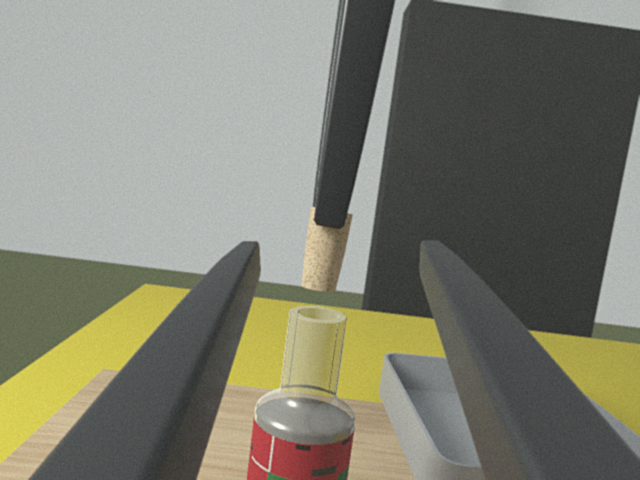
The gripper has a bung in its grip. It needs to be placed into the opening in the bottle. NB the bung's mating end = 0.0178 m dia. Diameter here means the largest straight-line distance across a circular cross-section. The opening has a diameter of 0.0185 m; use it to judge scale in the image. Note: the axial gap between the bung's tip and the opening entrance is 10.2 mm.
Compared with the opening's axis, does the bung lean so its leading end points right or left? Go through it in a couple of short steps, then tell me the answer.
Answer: Leading end at (318, 288)
20 mm back along its center line: (326, 244)
If it were straight, that would be at (324, 244)
The difference has a component of 1.8 px right
At about 2.27 px/mm, that's 1.8 / 2.27 = 0.8 mm
Its upper end leans asin(0.8 / 20) = 2° that way, so its leading end points left
So: left

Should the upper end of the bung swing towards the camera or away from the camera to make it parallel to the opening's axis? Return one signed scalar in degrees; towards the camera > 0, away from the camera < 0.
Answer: +6

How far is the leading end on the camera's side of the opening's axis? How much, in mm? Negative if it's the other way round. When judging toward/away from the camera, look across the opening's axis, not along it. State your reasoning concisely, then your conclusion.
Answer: Leading end at (318, 288), opening at (318, 313)
Gap along the axis ≈ 10.2 mm
Pushed straight in, it lands at (315, 310)
Its miss has a component of 2.5 px away from the camera
Scale that way ≈ 0.59 px/mm
Offset = 2.5 / 0.59 = 4.2 mm
So: -4.2

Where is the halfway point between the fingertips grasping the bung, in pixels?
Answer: (326, 226)

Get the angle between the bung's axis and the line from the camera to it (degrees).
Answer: 83

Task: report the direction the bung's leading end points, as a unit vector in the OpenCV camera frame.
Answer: [-0.17, 0.98, 0.03]

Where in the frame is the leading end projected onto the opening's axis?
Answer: (321, 291)
